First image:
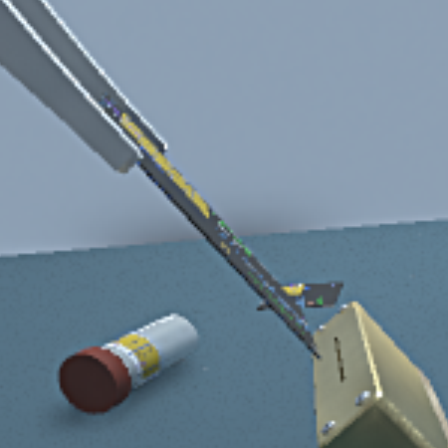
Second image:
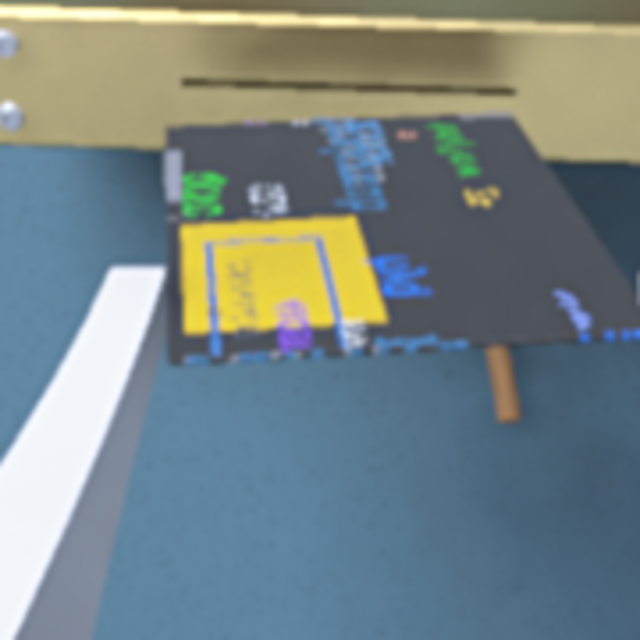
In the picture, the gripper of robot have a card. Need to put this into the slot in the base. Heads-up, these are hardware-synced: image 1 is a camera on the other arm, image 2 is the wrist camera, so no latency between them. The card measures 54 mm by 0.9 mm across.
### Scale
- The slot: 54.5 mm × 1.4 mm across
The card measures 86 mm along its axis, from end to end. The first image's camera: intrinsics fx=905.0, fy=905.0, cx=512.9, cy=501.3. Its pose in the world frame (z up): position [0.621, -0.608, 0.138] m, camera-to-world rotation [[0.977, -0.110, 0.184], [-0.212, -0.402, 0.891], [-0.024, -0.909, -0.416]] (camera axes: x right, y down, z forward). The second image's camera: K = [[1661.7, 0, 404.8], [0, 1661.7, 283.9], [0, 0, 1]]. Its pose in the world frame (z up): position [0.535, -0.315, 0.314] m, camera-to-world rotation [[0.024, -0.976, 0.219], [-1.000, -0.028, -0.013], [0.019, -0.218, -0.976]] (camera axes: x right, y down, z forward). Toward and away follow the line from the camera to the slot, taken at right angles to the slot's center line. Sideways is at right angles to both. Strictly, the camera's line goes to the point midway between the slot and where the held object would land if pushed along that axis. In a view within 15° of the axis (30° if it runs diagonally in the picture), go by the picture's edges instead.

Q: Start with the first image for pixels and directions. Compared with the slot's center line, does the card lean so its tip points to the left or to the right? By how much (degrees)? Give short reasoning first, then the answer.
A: Tip at (309, 331)
50 mm back along its center line: (196, 208)
If it were straight, that would be at (192, 209)
The difference has a component of 3.4 px to the right
At about 3.34 px/mm, that's 3.4 / 3.34 = 1.0 mm
Its rear end leans asin(1.0 / 50) = 1° that way, so its tip points to the left
Answer: 1 deg left
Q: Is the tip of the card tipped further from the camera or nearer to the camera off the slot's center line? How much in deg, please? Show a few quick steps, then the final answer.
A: If it were straight, the card would be seen about 80° from end-on
It's seen about 72° from end-on
Its rear end leans 80 - 72 = 8° nearer to the camera, so its tip points further from the camera
Answer: 8 deg further
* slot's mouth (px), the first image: (339, 357)
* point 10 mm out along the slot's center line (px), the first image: (318, 334)
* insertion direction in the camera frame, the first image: [0.61, 0.66, 0.44]
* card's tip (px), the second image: (340, 121)
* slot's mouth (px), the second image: (348, 87)
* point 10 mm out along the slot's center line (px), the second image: (346, 106)
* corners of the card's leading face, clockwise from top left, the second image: (174, 125), (502, 111), (502, 117), (175, 130)
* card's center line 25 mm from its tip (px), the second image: (358, 171)
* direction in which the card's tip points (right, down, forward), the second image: [-0.13, -0.38, 0.92]
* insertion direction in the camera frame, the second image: [0.00, -0.41, 0.91]
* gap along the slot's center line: 12.4 mm
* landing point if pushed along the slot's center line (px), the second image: (343, 96)
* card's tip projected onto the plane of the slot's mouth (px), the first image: (335, 359)
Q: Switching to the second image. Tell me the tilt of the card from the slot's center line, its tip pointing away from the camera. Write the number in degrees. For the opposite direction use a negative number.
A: 3
